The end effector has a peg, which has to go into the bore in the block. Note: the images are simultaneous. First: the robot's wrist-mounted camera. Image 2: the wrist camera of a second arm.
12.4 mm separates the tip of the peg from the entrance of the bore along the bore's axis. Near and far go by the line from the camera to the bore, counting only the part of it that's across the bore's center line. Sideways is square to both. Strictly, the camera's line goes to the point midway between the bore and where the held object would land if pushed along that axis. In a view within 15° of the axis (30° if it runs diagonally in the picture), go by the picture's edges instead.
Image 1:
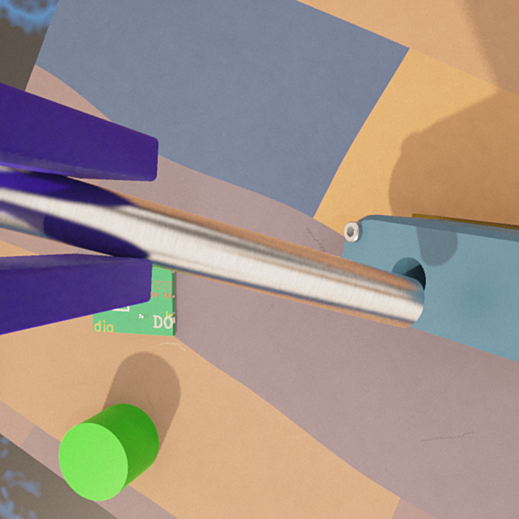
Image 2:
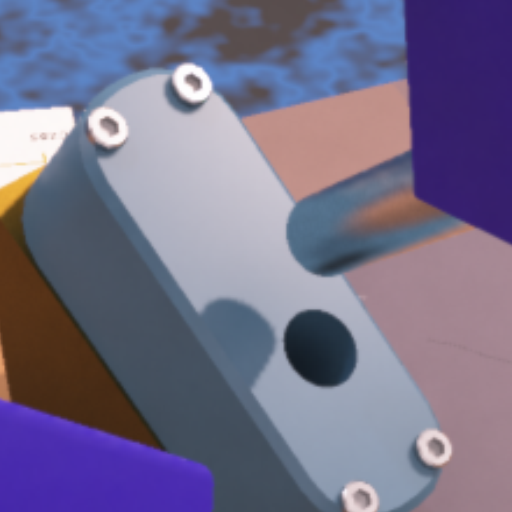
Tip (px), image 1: (406, 303)
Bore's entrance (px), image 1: (407, 280)
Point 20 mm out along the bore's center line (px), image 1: (347, 280)
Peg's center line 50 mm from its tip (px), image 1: (200, 247)
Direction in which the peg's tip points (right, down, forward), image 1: [0.87, 0.24, 0.43]
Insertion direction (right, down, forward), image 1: [0.82, 0.02, 0.57]
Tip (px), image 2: (324, 235)
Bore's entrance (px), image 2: (320, 348)
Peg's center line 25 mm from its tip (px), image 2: (397, 206)
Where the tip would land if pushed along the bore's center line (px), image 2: (287, 269)
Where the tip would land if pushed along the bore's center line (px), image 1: (443, 301)
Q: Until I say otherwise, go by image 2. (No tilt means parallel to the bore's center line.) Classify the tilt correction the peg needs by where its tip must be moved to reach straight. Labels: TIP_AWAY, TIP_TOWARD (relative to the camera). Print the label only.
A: TIP_TOWARD
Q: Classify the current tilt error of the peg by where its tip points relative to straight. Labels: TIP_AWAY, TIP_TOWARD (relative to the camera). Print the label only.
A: TIP_AWAY
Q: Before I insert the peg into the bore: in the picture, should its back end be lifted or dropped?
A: Lifted
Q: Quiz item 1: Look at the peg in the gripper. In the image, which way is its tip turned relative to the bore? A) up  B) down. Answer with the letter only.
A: A
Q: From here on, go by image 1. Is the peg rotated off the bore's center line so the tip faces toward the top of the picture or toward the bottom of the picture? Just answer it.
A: Down
